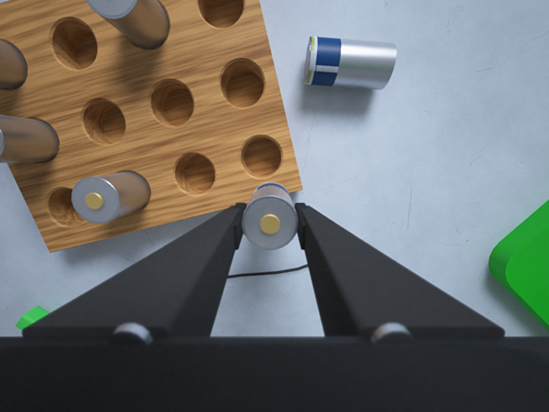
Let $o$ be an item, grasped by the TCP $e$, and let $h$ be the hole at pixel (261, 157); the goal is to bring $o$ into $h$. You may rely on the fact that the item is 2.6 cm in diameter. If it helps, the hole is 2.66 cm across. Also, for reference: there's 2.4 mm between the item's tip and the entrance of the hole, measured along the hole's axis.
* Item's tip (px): (271, 201)
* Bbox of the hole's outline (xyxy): [240, 136, 281, 177]
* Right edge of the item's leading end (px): (290, 201)
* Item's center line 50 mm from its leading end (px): (270, 223)
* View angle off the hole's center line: 3°
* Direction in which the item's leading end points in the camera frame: [0.00, -0.21, 0.98]
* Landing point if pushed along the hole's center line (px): (271, 200)
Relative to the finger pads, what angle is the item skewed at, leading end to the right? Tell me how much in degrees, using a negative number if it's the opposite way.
0
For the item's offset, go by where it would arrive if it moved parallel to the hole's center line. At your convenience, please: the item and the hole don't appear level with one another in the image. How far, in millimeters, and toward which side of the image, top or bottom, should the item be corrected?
Toward the top, 28.6 mm
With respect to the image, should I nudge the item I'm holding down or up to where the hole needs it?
up
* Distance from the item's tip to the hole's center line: 29.3 mm
